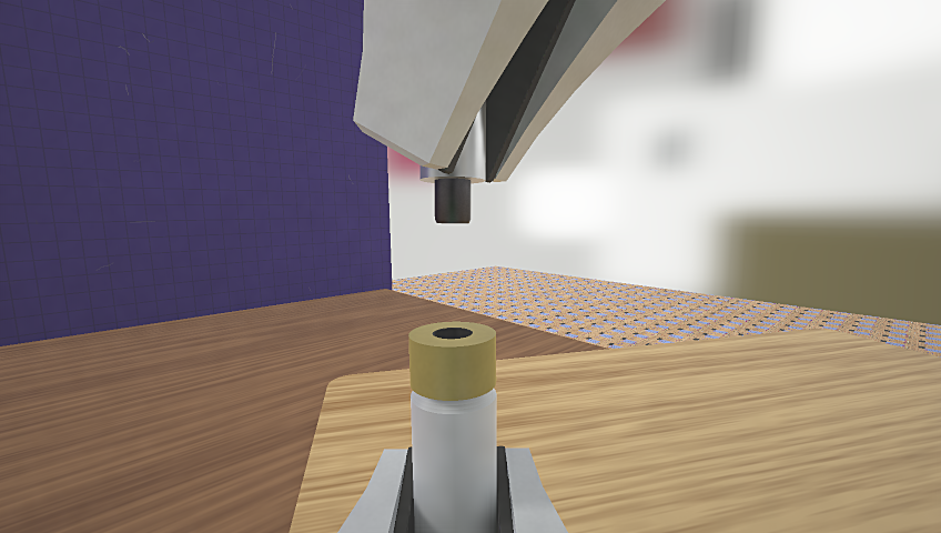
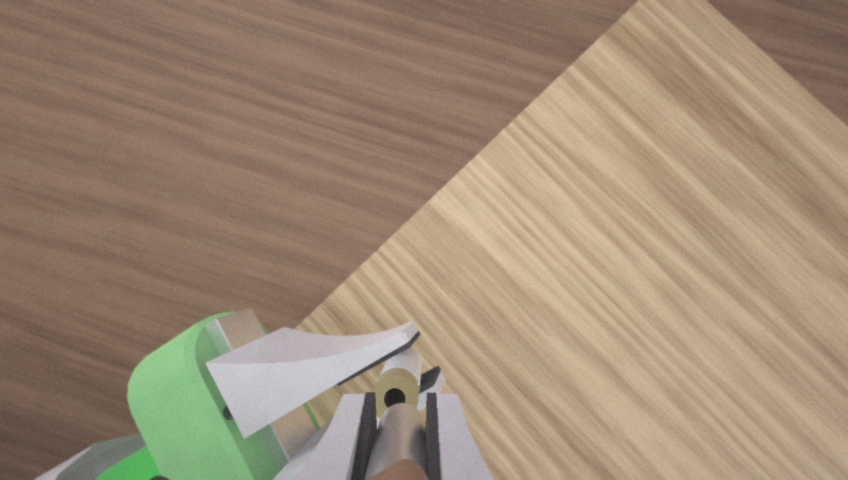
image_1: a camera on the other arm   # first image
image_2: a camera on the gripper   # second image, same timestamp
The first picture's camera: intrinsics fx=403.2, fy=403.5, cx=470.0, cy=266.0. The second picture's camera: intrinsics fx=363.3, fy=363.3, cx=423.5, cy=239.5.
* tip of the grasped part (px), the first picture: (452, 223)
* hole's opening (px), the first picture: (452, 332)
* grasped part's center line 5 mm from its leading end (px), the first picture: (452, 188)
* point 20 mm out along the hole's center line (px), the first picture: (450, 187)
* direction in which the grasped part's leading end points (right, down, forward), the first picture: [-0.01, 1.00, 0.09]
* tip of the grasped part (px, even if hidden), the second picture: (403, 415)
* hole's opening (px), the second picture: (394, 399)
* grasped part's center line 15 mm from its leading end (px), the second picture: (399, 449)
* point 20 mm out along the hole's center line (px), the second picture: (385, 433)
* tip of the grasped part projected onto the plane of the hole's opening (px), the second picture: (407, 392)
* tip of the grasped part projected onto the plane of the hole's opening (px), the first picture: (454, 325)
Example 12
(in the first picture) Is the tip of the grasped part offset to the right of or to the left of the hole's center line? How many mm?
0 mm
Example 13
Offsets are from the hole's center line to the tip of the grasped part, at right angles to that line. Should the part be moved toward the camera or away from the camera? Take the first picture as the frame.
toward the camera
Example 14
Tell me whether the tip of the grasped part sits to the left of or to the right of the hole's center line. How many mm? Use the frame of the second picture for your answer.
right, 3 mm
